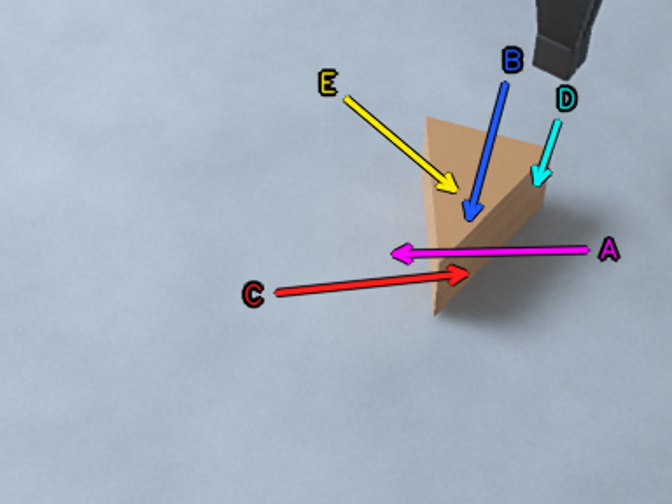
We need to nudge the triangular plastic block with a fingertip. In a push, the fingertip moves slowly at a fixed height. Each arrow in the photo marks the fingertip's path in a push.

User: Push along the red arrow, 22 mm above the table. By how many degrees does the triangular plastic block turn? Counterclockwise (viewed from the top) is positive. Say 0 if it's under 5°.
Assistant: 22
